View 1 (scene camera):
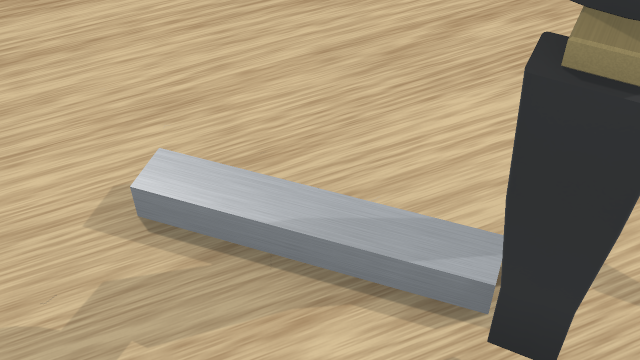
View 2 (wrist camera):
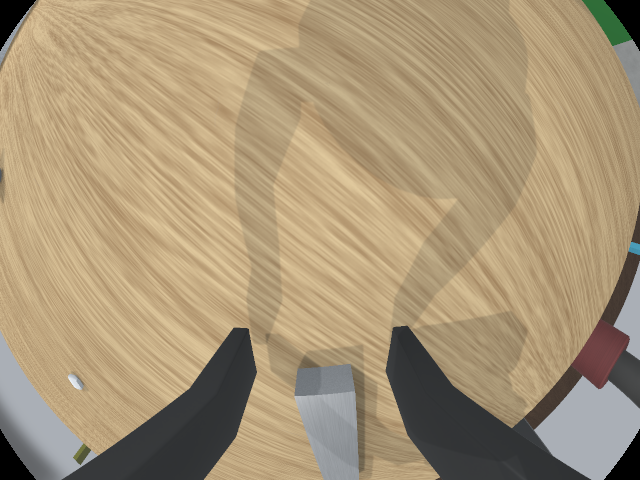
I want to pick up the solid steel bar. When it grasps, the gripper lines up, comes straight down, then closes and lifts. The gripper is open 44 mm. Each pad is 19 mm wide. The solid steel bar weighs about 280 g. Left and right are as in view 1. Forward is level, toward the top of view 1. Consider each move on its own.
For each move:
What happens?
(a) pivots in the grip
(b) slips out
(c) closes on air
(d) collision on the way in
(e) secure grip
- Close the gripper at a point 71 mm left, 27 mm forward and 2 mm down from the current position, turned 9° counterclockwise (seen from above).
e
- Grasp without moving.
c
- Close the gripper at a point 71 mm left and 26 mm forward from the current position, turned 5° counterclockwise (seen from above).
e
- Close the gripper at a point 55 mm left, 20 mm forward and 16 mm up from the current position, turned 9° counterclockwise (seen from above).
c
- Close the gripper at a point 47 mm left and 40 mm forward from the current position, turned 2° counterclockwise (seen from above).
d
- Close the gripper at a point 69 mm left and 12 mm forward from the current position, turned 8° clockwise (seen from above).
d
